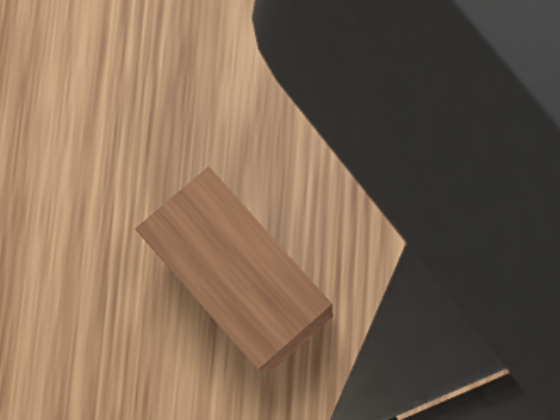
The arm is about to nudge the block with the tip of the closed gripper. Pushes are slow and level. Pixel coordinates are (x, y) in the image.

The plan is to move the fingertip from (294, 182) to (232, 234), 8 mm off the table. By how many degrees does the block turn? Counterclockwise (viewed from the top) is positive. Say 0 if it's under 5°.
15
